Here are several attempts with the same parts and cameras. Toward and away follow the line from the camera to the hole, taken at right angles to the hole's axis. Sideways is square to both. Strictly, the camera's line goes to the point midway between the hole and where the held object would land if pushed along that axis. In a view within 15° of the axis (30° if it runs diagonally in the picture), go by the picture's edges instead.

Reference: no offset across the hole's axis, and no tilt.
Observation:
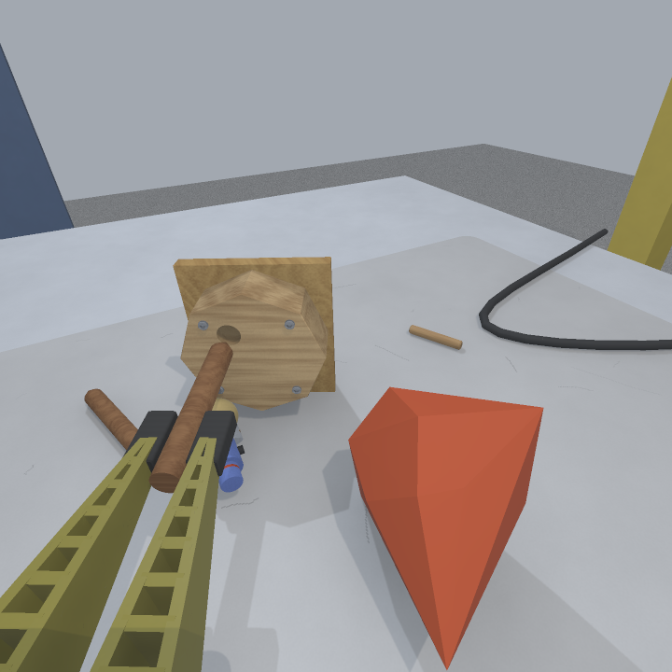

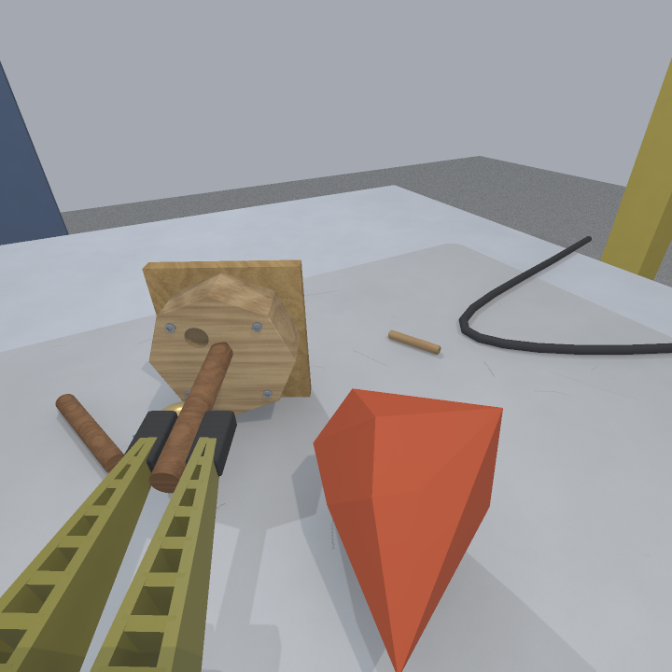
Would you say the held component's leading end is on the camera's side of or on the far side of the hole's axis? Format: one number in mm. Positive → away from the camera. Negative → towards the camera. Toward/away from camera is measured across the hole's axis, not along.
-8
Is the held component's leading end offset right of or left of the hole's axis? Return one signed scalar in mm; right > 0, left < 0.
13
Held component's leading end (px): (224, 344)
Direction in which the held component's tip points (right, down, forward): [0.03, -0.57, 0.82]

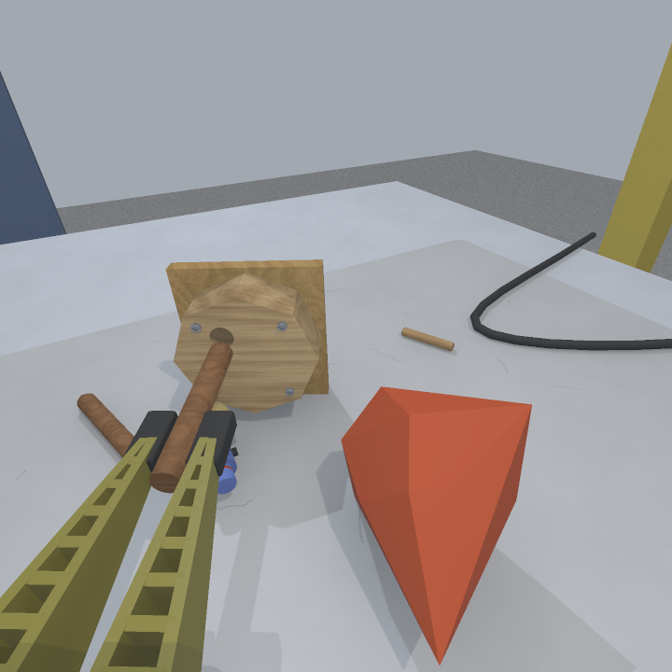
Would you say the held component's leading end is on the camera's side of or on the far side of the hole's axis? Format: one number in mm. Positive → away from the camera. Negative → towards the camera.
-3
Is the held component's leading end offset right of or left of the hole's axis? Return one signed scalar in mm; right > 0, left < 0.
3
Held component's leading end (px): (224, 344)
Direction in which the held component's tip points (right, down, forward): [0.03, -0.57, 0.82]

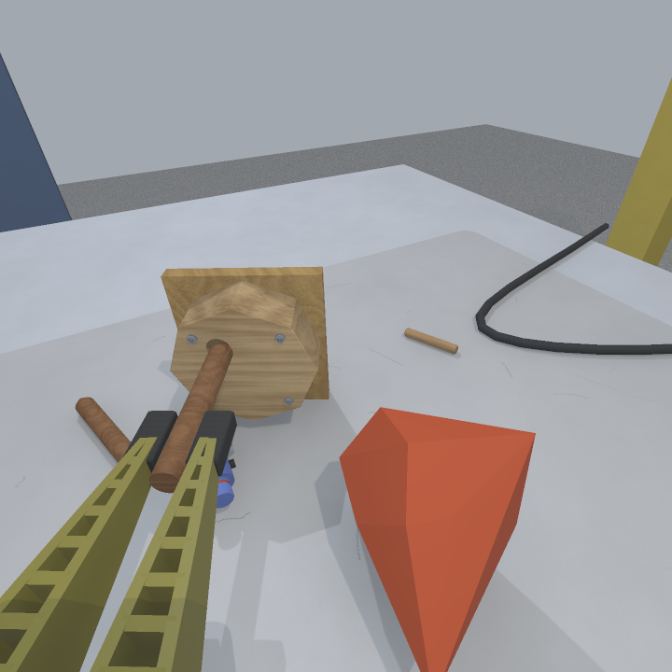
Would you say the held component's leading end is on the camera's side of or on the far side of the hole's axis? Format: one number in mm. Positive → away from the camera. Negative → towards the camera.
-5
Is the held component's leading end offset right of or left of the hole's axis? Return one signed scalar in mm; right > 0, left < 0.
2
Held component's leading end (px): (224, 344)
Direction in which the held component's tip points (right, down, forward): [0.03, -0.57, 0.82]

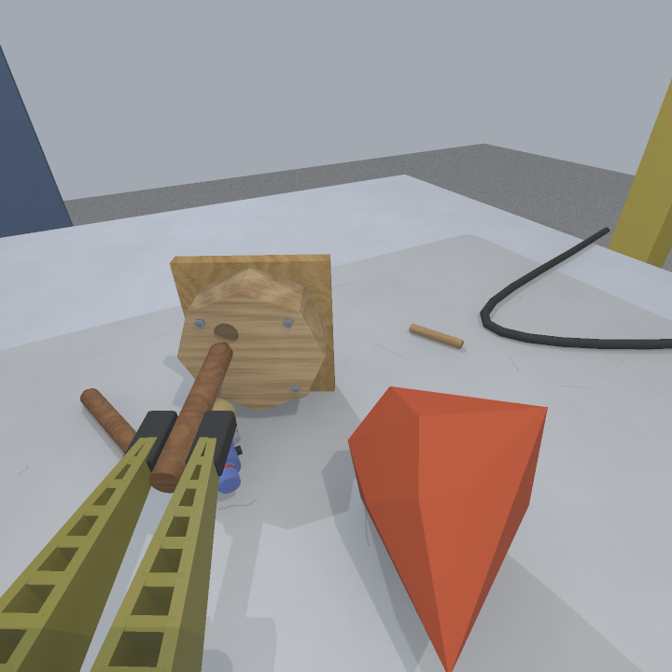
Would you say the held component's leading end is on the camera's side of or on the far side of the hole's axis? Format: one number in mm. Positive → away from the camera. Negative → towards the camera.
2
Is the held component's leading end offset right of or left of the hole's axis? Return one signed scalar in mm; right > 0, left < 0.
1
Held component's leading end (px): (224, 344)
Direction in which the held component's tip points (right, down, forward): [0.03, -0.57, 0.82]
